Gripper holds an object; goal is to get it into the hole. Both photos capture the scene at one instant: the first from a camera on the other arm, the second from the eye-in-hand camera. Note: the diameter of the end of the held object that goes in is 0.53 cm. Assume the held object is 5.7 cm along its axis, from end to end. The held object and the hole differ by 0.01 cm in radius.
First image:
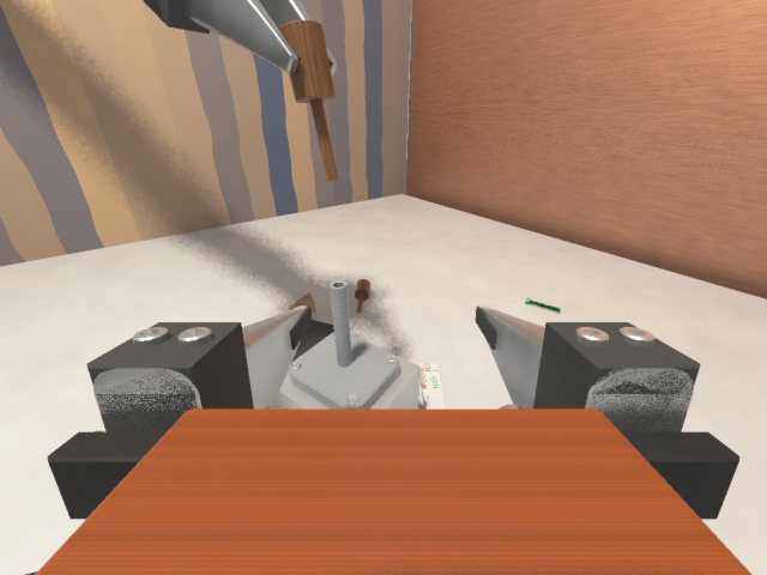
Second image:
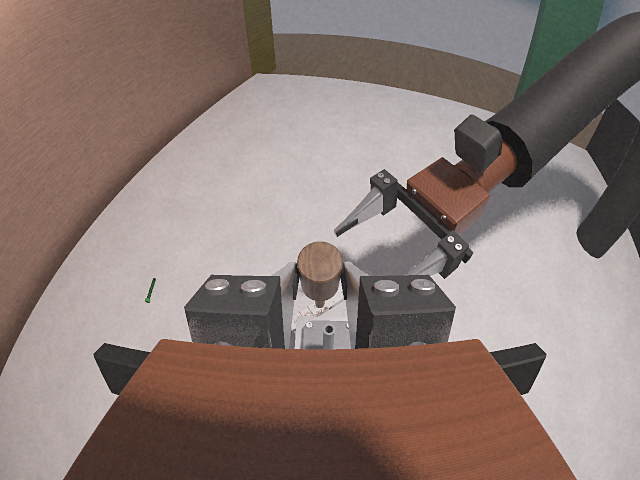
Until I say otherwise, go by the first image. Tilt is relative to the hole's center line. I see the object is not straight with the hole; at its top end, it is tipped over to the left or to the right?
It is tipped to the left.

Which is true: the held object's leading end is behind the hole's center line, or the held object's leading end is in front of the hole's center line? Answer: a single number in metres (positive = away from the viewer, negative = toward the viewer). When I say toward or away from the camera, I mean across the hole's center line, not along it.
+0.0067

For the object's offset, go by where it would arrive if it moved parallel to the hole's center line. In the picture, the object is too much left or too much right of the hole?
Too much right

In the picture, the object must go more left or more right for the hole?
More left

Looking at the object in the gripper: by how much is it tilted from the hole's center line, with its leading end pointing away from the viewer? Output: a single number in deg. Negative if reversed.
-6.0

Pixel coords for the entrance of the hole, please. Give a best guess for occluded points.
(338, 284)

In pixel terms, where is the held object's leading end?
(332, 180)

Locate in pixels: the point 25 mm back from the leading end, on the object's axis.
(320, 120)

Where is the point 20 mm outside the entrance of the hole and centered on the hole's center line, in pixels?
(335, 248)

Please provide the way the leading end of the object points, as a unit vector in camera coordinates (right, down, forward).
[0.14, 0.90, 0.40]

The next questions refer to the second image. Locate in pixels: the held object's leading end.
(320, 303)

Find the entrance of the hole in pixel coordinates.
(329, 329)

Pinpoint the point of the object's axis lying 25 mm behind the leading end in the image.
(320, 289)

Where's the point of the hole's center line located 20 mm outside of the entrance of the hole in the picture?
(329, 318)

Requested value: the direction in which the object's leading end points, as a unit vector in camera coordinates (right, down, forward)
[0.00, 0.47, 0.88]

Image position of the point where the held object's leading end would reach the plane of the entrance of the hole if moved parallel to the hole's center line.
(321, 334)

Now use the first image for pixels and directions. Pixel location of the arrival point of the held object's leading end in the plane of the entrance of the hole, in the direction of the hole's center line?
(340, 278)
